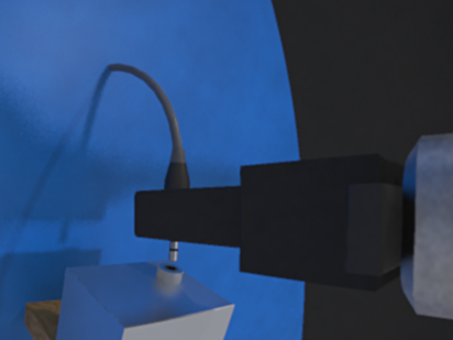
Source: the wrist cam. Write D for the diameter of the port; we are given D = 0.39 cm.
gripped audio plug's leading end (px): [172, 261]
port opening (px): [171, 268]
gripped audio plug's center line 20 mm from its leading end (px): [176, 209]
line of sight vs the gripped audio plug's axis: 81°
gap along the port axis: 4.6 mm
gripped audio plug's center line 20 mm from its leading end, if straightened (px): [183, 211]
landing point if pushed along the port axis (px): [170, 272]
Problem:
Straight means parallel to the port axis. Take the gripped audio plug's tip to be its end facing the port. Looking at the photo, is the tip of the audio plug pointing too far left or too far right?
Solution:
It's pointing too far right.
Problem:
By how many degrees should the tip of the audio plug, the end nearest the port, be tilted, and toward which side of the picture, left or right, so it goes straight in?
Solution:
9° to the left
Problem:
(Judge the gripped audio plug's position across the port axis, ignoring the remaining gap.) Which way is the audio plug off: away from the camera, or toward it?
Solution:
toward
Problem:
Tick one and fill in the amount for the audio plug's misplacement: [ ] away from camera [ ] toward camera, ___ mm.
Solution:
Toward camera, 4.9 mm
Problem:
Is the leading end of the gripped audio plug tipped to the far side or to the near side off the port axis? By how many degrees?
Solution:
11° to the near side
